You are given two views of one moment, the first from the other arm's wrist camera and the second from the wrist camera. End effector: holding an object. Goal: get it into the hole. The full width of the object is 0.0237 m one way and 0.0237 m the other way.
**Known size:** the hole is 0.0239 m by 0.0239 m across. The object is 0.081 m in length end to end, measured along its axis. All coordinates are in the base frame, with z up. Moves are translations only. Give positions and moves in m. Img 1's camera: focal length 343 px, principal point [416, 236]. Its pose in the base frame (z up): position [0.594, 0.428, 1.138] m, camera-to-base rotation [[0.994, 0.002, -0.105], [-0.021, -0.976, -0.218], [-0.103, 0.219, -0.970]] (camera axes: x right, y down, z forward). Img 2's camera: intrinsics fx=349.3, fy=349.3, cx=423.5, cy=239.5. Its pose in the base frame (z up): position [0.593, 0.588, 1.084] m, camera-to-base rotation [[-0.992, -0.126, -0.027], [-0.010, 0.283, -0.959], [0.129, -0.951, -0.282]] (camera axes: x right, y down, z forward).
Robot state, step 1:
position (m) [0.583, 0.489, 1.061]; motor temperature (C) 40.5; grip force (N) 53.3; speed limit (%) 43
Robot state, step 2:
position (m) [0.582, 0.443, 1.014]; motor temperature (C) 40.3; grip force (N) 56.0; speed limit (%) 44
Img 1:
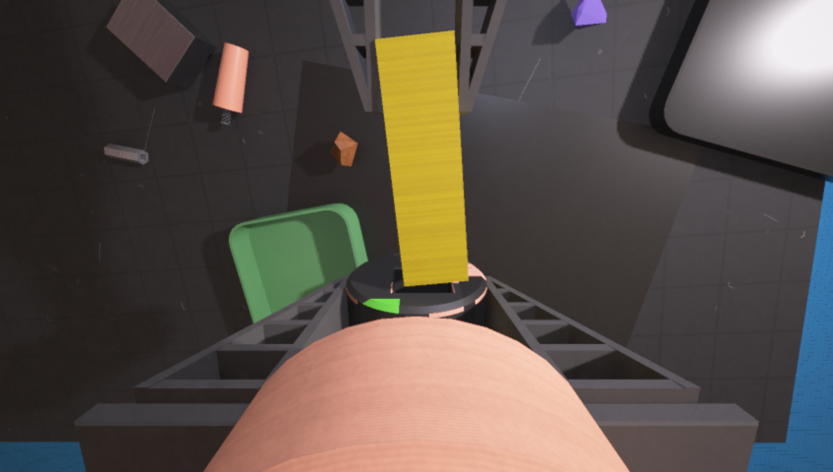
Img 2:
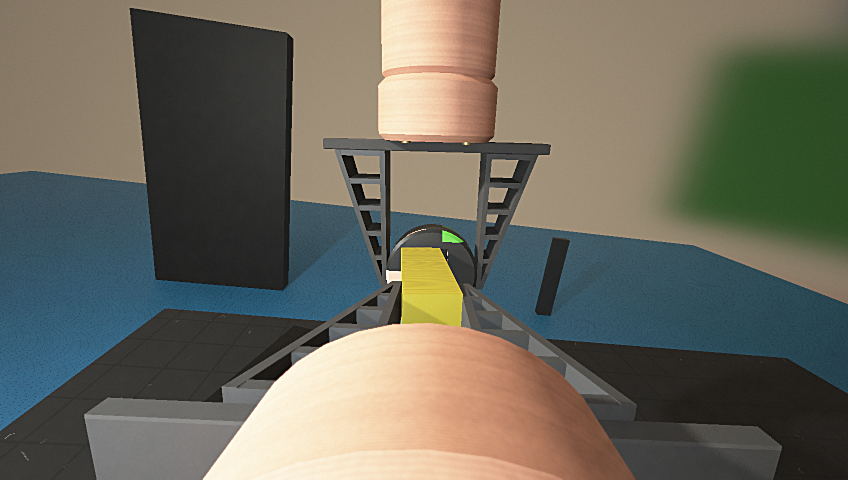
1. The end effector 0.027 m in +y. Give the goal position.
[0.582, 0.470, 1.014]

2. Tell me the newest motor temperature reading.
40.3 C
